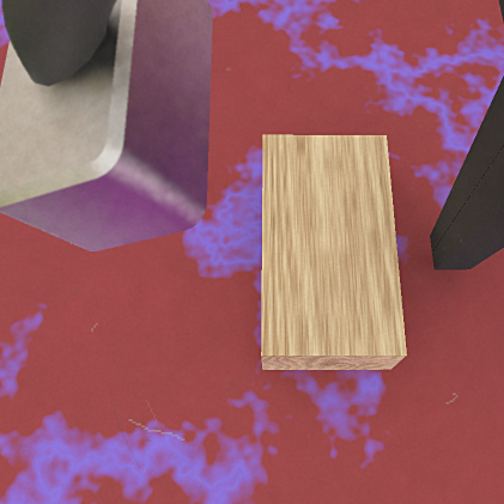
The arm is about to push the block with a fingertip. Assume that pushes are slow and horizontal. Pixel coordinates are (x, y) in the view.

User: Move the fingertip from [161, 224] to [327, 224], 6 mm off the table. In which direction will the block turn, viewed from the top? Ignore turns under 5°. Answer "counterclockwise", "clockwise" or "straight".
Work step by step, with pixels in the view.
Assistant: In the view, it goes mostly right.
The center of mass is at [325, 250]. Projected to the push's height, it's at [324, 257].
The push's line passes above the center of mass.
Pushing right, above the center of mass, turns it clockwise.
Answer: clockwise
